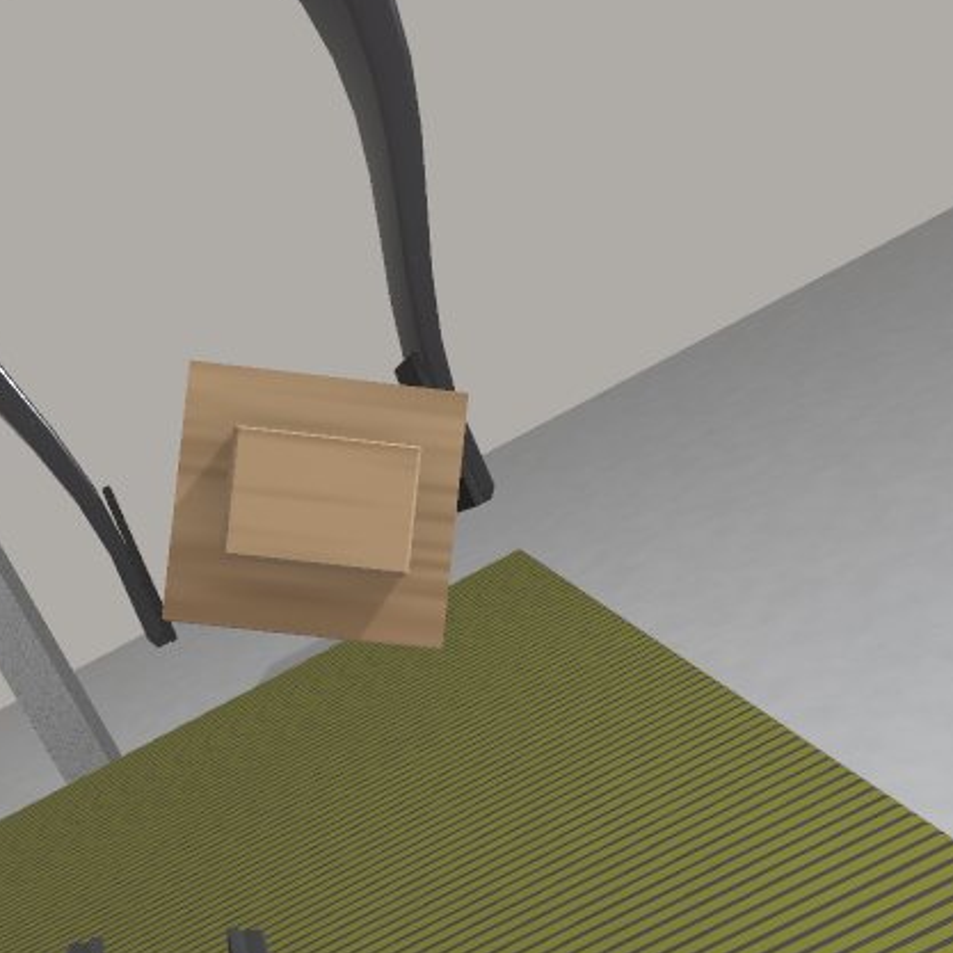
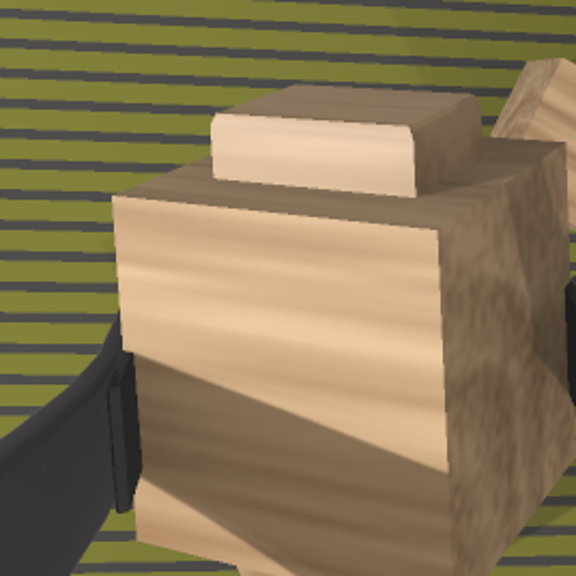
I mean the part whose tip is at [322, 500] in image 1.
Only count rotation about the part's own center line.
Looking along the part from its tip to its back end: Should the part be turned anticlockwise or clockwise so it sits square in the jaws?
anticlockwise

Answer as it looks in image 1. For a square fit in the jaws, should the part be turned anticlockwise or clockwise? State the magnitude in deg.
anticlockwise, 30°

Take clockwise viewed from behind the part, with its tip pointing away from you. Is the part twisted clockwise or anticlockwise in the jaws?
anticlockwise
